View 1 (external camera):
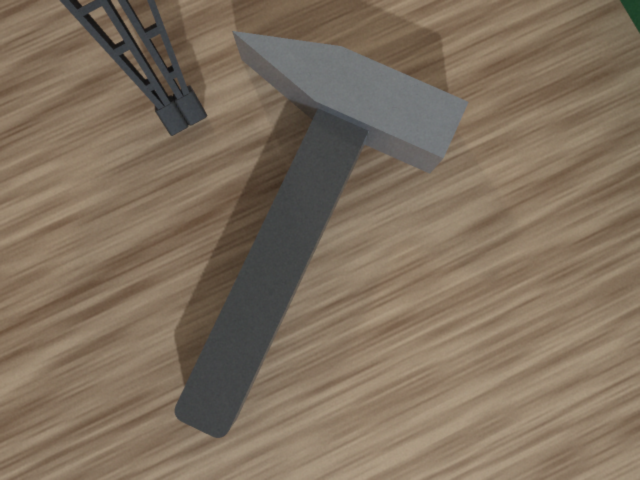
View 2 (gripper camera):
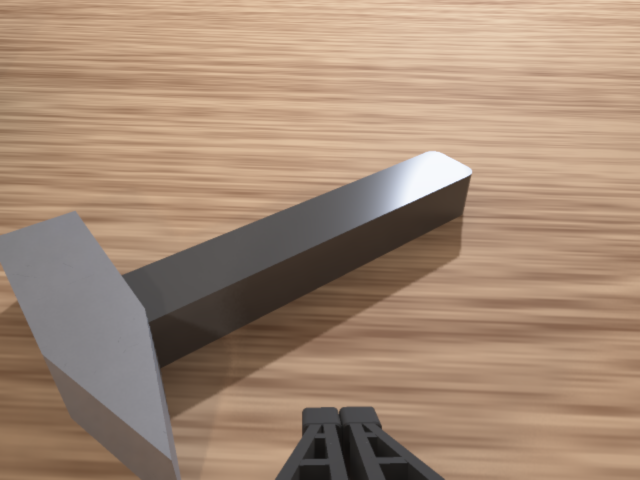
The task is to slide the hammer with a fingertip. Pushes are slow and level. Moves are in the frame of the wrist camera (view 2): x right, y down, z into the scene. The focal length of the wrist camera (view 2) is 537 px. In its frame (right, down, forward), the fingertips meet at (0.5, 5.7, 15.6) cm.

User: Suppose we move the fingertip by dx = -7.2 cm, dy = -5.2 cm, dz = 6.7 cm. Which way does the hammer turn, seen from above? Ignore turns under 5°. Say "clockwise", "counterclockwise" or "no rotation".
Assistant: counterclockwise
